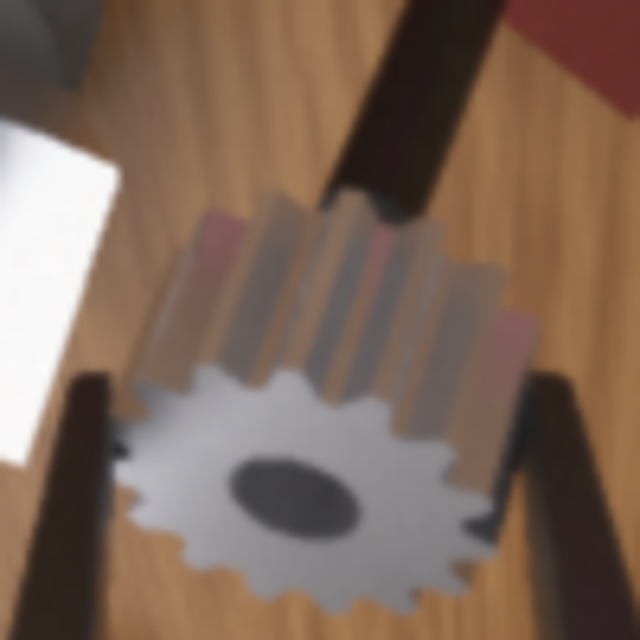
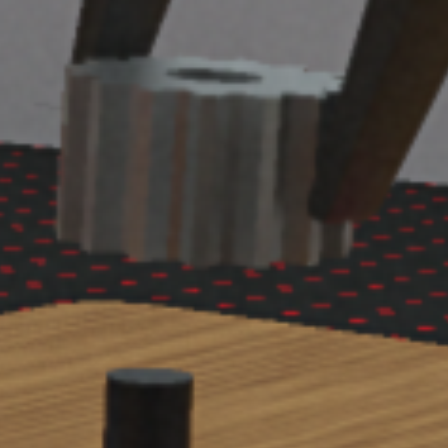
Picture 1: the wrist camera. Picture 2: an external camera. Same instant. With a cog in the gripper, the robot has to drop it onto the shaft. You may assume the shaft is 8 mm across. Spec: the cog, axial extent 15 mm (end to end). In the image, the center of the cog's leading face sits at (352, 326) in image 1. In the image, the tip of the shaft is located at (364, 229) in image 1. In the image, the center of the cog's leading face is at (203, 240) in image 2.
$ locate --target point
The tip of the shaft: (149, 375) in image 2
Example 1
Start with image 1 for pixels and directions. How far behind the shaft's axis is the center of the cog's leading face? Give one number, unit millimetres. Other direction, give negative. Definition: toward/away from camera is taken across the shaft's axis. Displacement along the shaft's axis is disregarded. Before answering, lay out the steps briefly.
Image 1: leading end at (352, 326), shaft at (364, 229)
Image 2: leading end at (203, 240), shaft at (149, 375)
Let g be the gap along the axis, d the offset away from image 1's camera, and s the offset to the right in image 1
s ≈ 1.8 mm
In image 1 it looks 6.6 mm out along the axis: 0.75 g + 0.66 d - 0.01 s = 6.6
In image 2 it looks 12.4 mm out along the axis: 0.98 g - 0.11 d - 0.14 s = 12.4
Solving: g = 12.4 mm, d = -4.1 mm
Final answer: -4.1

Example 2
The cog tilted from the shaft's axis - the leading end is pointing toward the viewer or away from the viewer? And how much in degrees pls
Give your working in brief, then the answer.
If it were straight, the cog would be seen about 51° from end-on
It's seen about 52° from end-on
Its rear end leans 52 - 51 = 1° away from the viewer, so its leading end points toward the viewer
Final answer: 1° toward

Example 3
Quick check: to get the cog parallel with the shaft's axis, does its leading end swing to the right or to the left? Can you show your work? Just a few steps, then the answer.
Leading end at (352, 326)
10 mm back along its center line: (315, 438)
If it were straight, that would be at (309, 435)
The difference has a component of 5.9 px to the right
At about 14.94 px/mm, that's 5.9 / 14.94 = 0.4 mm
Its rear end leans asin(0.4 / 10) = 2° that way, so its leading end points to the left
Final answer: right
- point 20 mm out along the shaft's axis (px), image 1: (283, 431)
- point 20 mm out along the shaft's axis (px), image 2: (159, 156)
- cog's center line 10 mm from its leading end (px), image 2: (210, 131)
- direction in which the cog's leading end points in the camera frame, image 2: [-0.07, 0.99, 0.09]
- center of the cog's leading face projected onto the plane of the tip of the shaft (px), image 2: (197, 374)
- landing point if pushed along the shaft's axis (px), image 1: (401, 203)
